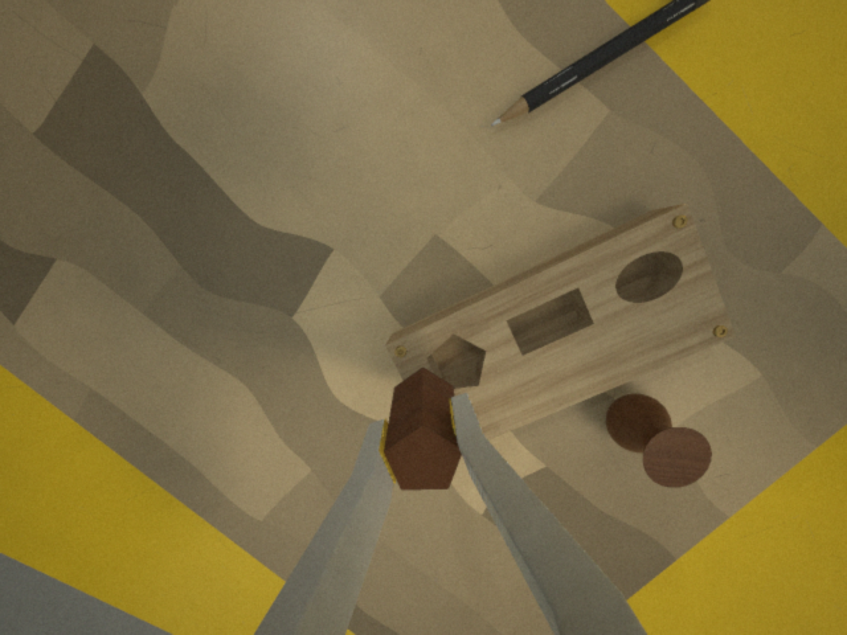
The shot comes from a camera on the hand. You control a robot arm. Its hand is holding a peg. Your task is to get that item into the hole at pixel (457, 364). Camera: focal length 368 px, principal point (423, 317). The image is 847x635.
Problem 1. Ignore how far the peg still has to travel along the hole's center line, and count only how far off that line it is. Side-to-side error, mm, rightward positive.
-15.0 mm
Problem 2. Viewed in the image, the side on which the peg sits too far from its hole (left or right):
Left
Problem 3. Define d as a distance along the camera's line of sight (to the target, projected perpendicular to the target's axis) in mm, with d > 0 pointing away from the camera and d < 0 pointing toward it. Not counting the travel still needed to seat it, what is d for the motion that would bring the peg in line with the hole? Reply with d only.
-12.8
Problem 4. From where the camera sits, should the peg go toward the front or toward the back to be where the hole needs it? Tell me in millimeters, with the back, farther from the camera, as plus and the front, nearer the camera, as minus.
-12.8 mm
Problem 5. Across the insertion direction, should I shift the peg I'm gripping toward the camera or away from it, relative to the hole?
I should shift it toward the camera.
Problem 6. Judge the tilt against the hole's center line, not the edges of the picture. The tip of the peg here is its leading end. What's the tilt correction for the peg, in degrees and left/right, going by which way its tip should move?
3° right
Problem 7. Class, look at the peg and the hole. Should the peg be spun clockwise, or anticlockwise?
anticlockwise
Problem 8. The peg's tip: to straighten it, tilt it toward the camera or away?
Away, by 6°.
